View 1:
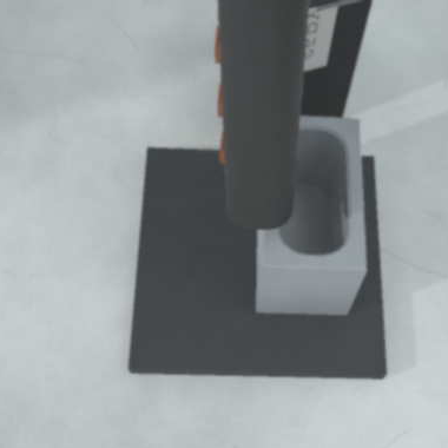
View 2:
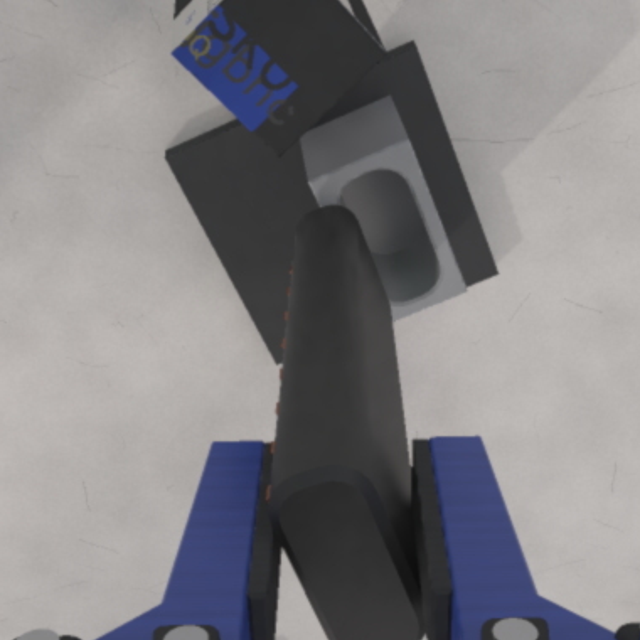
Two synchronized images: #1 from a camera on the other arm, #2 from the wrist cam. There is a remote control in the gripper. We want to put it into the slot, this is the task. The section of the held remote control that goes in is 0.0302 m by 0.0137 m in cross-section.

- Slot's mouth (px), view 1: (313, 188)
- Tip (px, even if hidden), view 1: (261, 176)
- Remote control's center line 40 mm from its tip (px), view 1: (264, 21)
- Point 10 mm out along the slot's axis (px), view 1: (318, 163)
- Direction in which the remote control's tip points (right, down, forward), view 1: [-0.02, 0.53, 0.85]
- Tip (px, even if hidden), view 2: (344, 271)
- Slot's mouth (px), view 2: (391, 239)
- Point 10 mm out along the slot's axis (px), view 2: (398, 260)
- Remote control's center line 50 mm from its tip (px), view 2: (346, 370)
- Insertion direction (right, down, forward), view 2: [-0.11, -0.58, 0.80]
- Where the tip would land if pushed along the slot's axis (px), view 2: (341, 262)
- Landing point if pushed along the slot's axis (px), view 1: (260, 187)
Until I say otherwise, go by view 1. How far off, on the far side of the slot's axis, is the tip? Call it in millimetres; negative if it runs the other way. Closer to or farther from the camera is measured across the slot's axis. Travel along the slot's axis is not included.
-2.0
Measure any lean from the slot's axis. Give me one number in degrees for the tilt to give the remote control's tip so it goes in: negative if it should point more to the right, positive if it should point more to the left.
+4°
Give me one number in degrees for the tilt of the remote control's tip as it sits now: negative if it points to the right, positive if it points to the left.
-4°
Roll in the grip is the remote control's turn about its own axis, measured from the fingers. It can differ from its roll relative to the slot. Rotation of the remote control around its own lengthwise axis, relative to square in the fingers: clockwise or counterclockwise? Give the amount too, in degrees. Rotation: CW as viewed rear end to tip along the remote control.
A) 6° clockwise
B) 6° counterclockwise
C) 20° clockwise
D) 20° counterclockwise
D
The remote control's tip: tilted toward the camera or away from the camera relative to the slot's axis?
Toward
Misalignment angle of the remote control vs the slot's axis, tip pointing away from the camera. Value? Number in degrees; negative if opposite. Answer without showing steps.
-8
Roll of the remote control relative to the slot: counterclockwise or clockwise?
Clockwise
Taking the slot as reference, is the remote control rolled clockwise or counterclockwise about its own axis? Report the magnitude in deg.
Clockwise, 2°
